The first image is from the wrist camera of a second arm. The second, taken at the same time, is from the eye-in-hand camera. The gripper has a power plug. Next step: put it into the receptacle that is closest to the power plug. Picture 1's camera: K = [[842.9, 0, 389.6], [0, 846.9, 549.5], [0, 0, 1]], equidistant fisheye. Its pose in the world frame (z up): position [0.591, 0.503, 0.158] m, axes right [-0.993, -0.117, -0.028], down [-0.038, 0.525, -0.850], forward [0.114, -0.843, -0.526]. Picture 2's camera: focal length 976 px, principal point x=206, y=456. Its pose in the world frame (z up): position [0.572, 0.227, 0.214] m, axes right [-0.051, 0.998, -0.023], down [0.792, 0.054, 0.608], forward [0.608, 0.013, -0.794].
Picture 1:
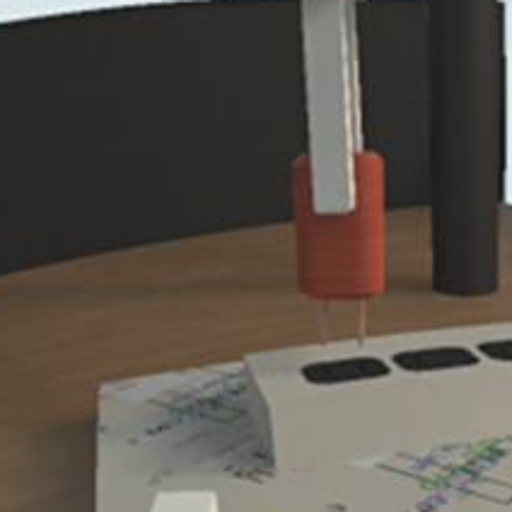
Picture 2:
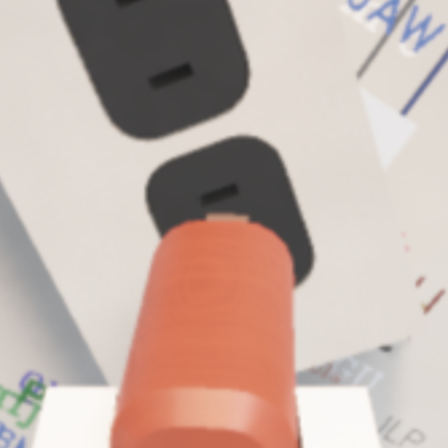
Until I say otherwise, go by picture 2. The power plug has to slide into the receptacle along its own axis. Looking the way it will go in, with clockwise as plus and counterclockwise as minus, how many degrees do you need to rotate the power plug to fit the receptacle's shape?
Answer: -21°

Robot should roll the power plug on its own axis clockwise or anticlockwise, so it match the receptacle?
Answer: anticlockwise

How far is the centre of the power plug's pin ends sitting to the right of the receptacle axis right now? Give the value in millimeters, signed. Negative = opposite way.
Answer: -0.7

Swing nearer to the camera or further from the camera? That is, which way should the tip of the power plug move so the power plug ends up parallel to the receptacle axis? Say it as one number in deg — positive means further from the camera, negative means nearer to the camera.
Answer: -1

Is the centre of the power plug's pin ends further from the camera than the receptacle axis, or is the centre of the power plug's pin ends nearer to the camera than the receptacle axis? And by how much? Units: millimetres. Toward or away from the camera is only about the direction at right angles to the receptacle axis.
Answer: Further, 0.3 mm

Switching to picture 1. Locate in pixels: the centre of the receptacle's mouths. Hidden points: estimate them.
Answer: x=345, y=369

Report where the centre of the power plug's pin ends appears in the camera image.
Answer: x=343, y=343

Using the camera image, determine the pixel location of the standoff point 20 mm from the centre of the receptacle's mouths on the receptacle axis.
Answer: x=342, y=314

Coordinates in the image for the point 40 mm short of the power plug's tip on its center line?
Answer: x=339, y=227

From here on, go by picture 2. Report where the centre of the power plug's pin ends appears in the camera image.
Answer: x=227, y=255

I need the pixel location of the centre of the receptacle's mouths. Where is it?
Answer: x=231, y=229

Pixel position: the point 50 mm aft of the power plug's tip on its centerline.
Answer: x=208, y=434

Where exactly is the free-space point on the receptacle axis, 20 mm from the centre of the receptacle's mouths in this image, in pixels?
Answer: x=231, y=284

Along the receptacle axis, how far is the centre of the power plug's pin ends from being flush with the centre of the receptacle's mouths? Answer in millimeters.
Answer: 9.5 mm

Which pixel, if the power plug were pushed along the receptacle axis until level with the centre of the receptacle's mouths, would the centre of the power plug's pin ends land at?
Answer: x=227, y=231

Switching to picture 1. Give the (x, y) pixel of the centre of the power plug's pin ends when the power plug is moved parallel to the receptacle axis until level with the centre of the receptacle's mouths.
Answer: x=344, y=369

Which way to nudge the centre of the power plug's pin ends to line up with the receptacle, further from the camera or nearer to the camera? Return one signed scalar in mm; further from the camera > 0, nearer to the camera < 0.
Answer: -0.7
